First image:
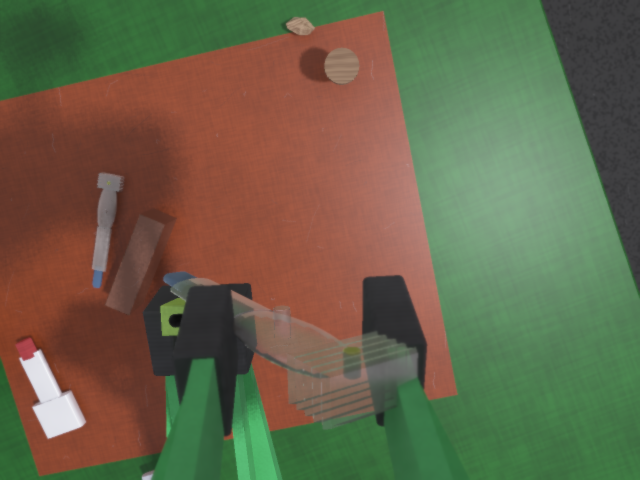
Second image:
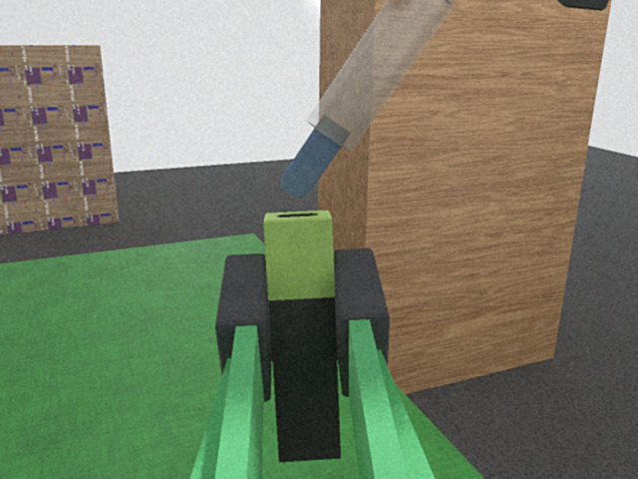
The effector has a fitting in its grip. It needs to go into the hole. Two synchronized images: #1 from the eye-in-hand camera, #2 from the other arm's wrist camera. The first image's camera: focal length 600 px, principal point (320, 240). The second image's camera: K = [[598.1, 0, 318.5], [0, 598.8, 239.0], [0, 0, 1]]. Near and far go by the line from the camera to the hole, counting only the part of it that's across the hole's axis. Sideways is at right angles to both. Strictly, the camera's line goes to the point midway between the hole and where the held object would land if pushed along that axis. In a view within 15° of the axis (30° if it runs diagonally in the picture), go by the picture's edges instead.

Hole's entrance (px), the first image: (183, 320)
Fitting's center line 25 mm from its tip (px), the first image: (209, 295)
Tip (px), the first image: (173, 275)
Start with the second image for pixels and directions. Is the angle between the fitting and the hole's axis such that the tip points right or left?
Left
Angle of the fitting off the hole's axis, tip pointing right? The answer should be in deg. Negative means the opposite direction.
-36
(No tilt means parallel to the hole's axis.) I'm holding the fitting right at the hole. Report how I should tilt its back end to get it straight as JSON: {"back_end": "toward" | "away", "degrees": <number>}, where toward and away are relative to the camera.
{"back_end": "away", "degrees": 9}
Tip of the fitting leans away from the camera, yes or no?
Yes
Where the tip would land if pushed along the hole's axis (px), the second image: (290, 205)
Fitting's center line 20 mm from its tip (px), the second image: (345, 111)
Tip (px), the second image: (290, 192)
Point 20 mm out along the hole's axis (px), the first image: (157, 335)
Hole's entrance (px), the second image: (297, 215)
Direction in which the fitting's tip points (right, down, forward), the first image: [-0.54, -0.14, 0.83]
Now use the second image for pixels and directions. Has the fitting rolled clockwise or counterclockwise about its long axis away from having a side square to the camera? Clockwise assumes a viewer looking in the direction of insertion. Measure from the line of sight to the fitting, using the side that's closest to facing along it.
Counterclockwise
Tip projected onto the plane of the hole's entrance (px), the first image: (176, 274)
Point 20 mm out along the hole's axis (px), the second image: (292, 105)
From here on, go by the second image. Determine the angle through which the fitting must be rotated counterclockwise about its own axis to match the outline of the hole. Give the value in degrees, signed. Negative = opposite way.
-1
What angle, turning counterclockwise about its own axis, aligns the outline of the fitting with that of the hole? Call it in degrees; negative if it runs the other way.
-1
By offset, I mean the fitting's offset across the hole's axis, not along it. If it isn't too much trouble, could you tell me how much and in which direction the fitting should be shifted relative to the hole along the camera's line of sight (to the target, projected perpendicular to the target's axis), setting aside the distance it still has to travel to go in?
12.5 mm toward the camera
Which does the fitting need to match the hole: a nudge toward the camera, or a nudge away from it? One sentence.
It needs a nudge toward the camera.
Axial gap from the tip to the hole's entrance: 2.6 mm
